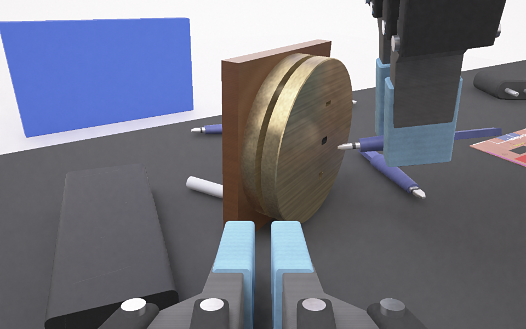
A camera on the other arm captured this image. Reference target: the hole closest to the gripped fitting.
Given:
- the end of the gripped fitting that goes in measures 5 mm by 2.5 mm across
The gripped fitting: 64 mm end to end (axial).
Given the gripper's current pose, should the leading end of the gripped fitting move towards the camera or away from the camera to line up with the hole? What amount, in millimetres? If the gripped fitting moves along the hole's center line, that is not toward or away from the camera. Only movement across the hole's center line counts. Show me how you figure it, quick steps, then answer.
Tip at (337, 147), hole at (324, 140)
Gap along the axis ≈ 6.2 mm
Pushed straight in, it lands at (324, 144)
Its miss has a component of 1.2 px away from the camera
Scale that way ≈ 0.83 px/mm
Offset = 1.2 / 0.83 = 1.4 mm
So: Towards, 1.4 mm

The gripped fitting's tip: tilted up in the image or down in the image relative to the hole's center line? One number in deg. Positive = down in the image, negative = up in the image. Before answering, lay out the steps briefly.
Tip at (337, 147)
50 mm back along its center line: (460, 135)
If it were straight, that would be at (464, 179)
The difference has a component of 45.1 px up in the image
At about 2.59 px/mm, that's 45.1 / 2.59 = 17.4 mm
Its back end leans asin(17.4 / 50) = 20° that way, so its tip points down in the image
So: 20

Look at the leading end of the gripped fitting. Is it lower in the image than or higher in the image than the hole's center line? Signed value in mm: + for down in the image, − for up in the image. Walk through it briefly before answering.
Tip at (337, 147), hole at (324, 140)
Gap along the axis ≈ 6.2 mm
Pushed straight in, it lands at (324, 144)
Its miss has a component of 3.3 px down in the image
Scale that way ≈ 2.31 px/mm
Offset = 3.3 / 2.31 = 1.4 mm
So: 1.4

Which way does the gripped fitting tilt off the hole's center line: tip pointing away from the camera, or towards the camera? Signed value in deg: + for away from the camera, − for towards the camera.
-22
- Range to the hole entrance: 17.2 cm
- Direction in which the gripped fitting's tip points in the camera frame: [-0.99, 0.10, 0.14]
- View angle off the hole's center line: 69 degrees
